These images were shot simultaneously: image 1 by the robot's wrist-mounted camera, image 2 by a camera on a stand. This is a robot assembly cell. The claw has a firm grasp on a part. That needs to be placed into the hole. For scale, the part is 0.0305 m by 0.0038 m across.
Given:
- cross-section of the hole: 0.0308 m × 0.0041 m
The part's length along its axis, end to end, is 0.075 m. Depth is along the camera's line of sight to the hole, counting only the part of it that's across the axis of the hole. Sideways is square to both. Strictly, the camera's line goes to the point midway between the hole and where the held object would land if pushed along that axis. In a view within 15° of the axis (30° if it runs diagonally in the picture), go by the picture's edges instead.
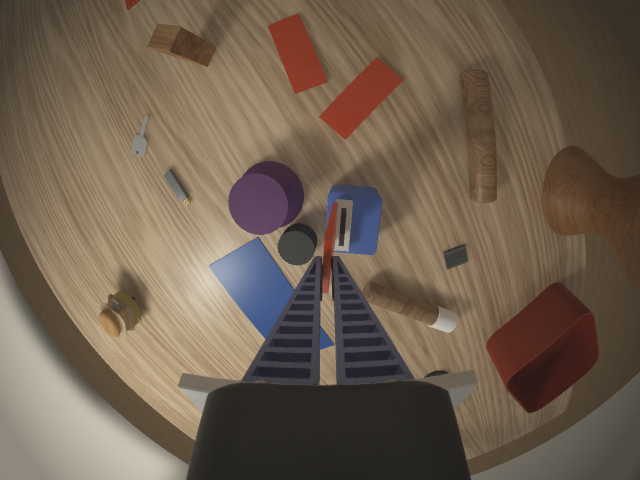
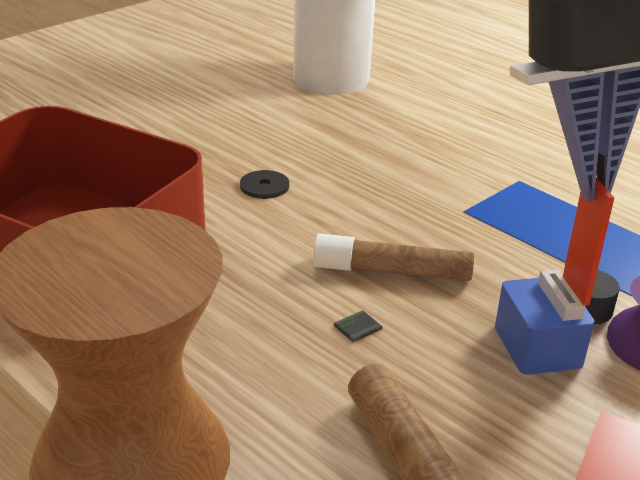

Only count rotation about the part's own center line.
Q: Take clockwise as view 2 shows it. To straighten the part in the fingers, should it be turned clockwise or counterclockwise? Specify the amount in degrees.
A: 4 degrees counterclockwise
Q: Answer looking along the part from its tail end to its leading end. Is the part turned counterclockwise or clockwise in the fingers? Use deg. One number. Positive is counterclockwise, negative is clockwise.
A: -4
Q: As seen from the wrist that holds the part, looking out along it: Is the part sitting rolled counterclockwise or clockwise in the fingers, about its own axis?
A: Clockwise
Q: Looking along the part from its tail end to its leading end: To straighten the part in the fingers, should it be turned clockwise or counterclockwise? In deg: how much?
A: 4 degrees counterclockwise
